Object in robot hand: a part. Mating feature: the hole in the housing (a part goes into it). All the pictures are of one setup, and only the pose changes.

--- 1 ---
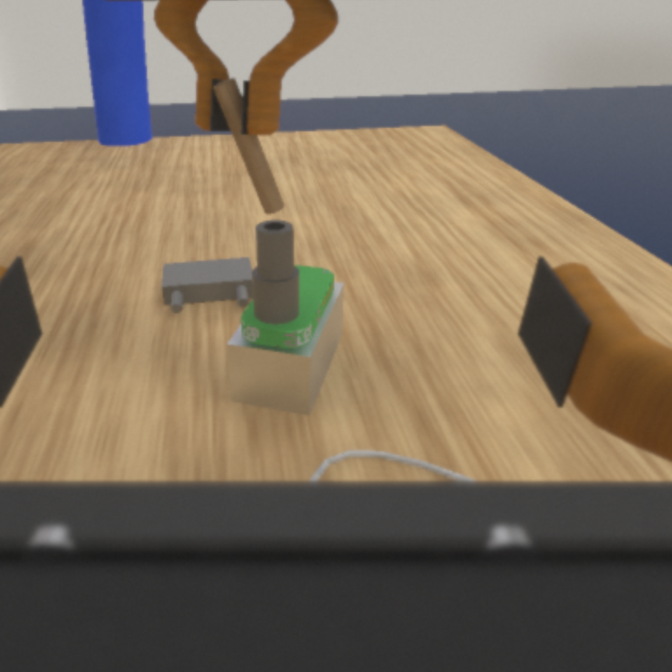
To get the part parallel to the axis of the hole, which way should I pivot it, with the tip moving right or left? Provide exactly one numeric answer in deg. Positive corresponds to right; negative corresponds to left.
-19.2
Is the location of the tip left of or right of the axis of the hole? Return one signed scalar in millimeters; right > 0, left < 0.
0.2
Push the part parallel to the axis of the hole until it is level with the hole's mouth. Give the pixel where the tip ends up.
(275,224)

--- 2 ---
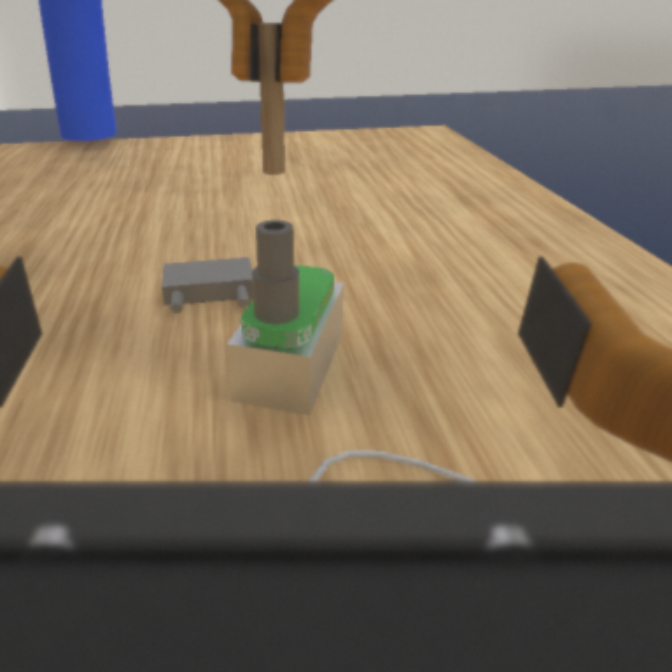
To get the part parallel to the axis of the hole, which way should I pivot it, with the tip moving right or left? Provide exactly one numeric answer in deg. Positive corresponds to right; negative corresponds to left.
0.0
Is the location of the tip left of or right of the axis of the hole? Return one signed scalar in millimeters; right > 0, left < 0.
0.3
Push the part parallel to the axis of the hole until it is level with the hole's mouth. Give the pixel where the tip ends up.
(275,228)

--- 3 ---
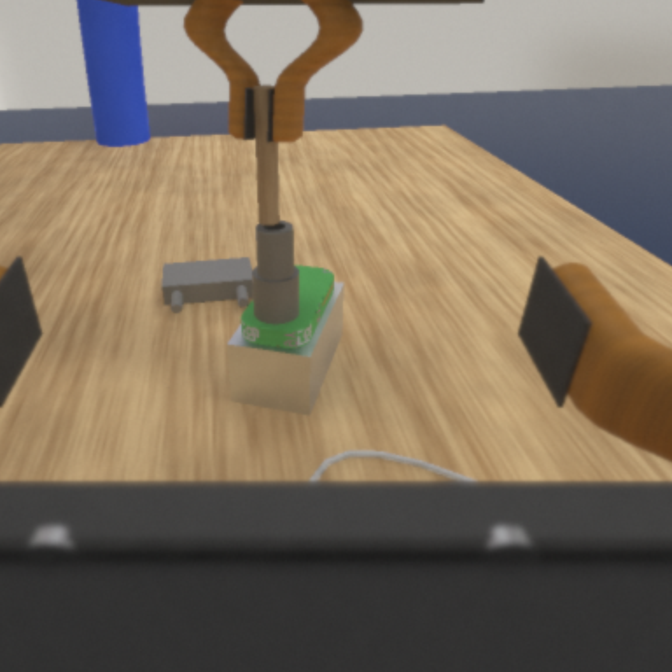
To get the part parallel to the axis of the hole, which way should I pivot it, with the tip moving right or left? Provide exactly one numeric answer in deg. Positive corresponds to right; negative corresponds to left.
0.0
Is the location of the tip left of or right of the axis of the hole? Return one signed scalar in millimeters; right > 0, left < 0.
-1.9
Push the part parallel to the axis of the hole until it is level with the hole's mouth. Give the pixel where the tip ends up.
(269,225)

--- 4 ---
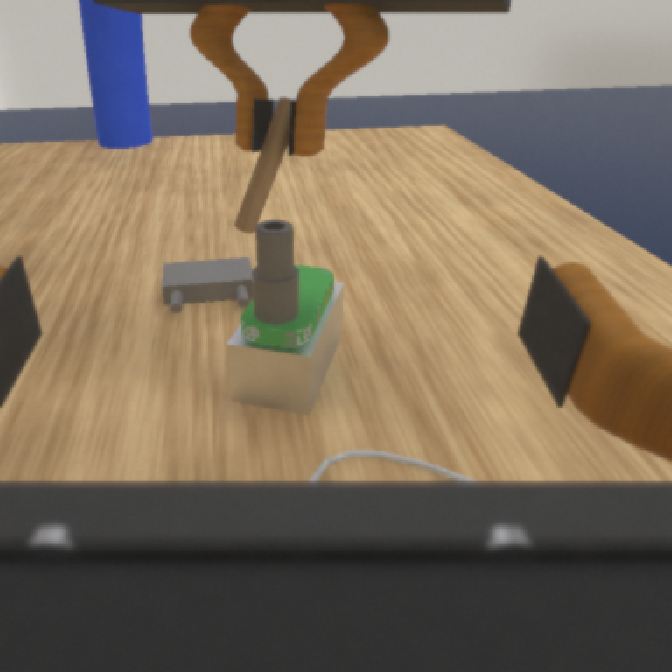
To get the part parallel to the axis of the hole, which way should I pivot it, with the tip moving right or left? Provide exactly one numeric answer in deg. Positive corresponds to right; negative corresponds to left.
20.9
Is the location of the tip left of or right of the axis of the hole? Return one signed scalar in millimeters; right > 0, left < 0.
-10.7
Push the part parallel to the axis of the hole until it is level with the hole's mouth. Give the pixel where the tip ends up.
(245,231)

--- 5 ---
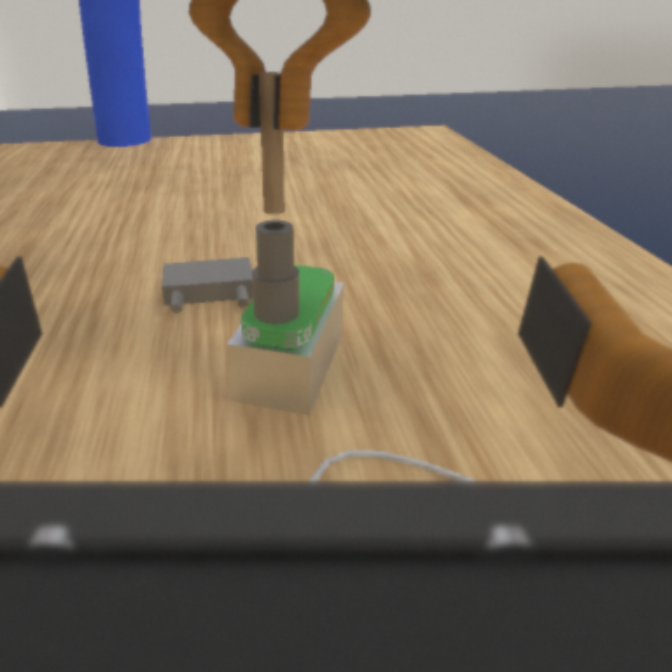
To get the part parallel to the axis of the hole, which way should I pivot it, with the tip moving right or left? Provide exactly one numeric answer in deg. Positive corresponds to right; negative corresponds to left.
0.0
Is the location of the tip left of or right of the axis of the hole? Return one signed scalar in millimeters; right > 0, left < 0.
0.0
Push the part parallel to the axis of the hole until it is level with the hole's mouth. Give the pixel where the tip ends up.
(274,226)

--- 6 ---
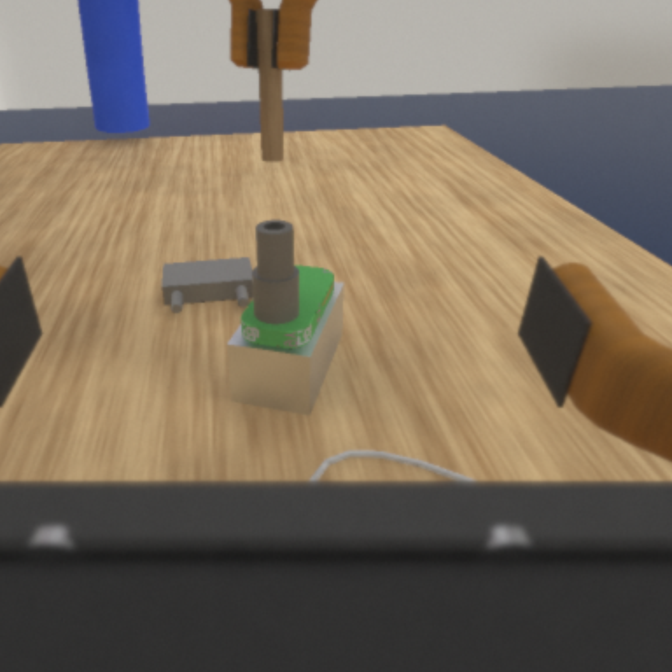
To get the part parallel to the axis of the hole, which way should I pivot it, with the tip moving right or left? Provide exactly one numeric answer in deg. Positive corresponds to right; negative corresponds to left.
0.0
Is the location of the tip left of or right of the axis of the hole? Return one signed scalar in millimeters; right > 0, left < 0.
0.0
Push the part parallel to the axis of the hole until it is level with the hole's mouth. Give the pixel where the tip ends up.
(274,226)

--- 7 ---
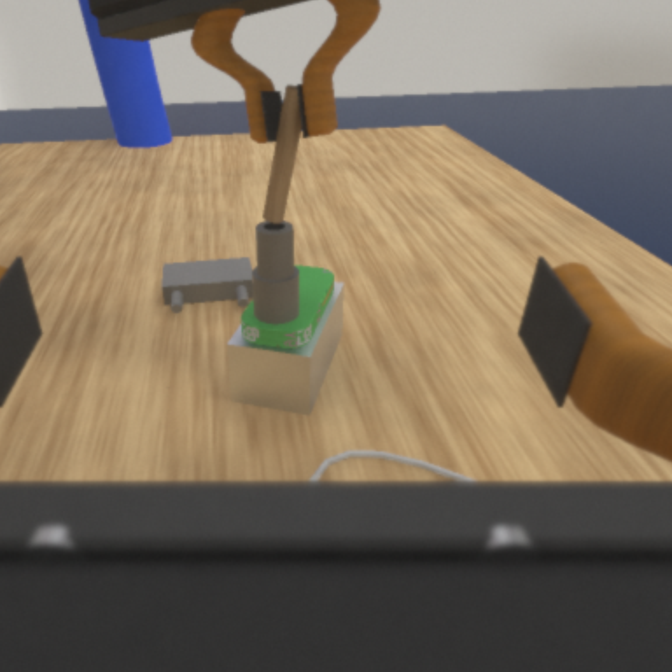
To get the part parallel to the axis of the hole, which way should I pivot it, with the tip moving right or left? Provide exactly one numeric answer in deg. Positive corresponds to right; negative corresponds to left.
11.2
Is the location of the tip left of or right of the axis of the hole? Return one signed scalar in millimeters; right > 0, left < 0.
-0.5
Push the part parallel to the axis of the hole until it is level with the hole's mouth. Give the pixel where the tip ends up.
(273,223)

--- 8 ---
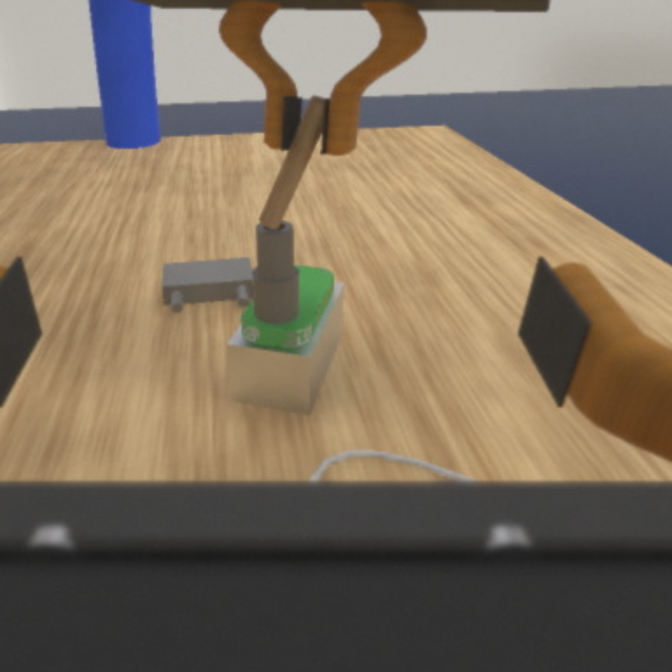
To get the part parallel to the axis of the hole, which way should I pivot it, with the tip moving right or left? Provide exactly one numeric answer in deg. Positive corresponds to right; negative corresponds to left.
22.1
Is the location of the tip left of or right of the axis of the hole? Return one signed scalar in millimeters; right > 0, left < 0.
-1.8
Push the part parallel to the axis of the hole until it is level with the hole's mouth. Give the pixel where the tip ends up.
(269,230)
